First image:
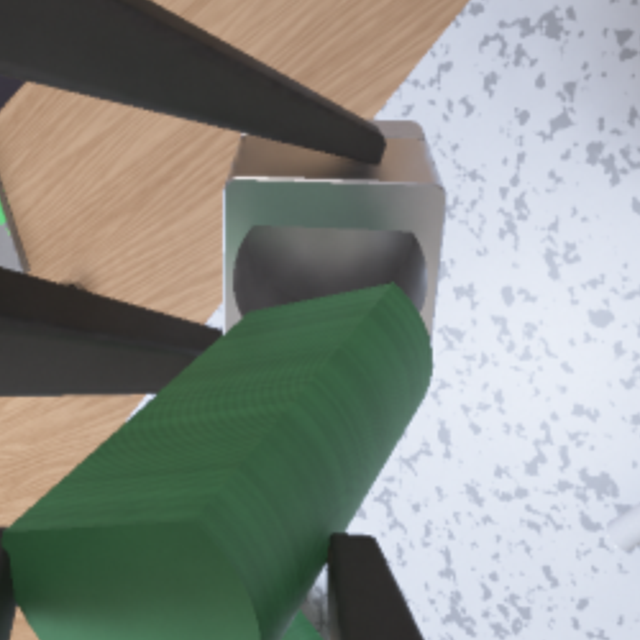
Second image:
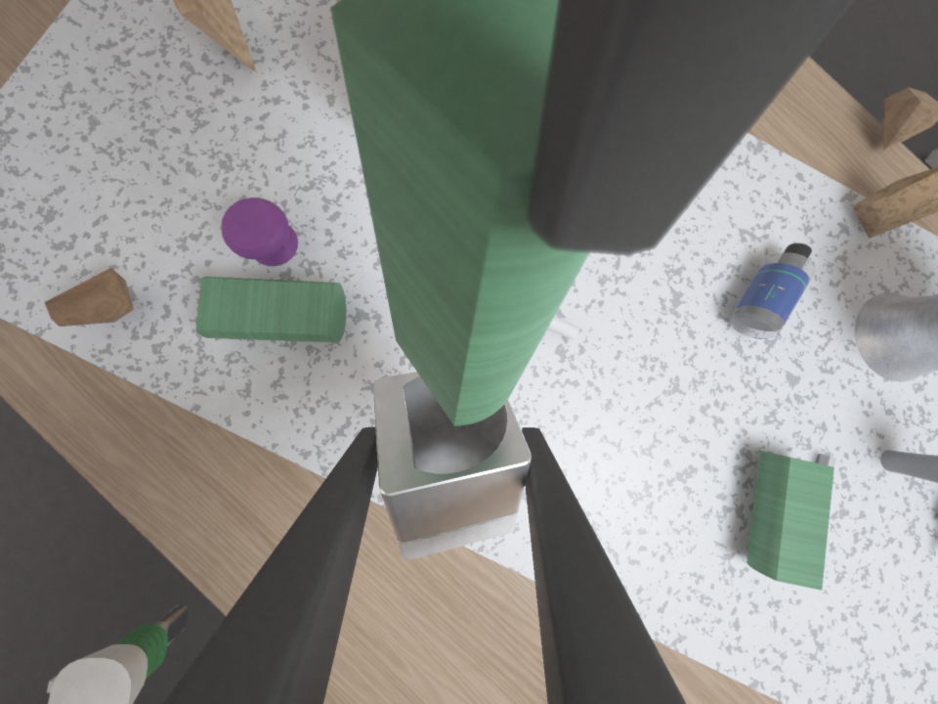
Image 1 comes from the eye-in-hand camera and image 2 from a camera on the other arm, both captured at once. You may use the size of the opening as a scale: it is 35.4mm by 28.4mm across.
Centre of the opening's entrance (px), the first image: [329, 283]
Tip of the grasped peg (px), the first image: [335, 349]
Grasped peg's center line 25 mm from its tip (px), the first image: [274, 421]
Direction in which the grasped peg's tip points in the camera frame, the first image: [0.45, -0.36, 0.82]
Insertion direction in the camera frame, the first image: [0.11, -0.41, 0.91]
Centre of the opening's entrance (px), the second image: [445, 415]
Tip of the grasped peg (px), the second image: [454, 362]
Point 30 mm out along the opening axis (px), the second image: [440, 335]
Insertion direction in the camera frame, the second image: [-0.01, 0.74, 0.67]
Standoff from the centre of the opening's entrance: 19 mm
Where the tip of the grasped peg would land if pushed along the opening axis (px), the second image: [456, 410]
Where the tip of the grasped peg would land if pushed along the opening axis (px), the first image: [334, 300]
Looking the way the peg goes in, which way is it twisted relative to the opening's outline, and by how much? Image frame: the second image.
Counterclockwise, 23°
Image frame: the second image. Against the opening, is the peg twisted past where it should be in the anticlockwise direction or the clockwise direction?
anticlockwise
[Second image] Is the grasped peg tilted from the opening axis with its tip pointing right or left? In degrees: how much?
3° left
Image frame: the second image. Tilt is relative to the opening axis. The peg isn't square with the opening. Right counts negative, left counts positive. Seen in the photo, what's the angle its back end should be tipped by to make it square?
3°
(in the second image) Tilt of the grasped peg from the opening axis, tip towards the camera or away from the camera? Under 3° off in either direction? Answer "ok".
Away
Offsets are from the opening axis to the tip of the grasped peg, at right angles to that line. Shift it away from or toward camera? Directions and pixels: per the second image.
Toward
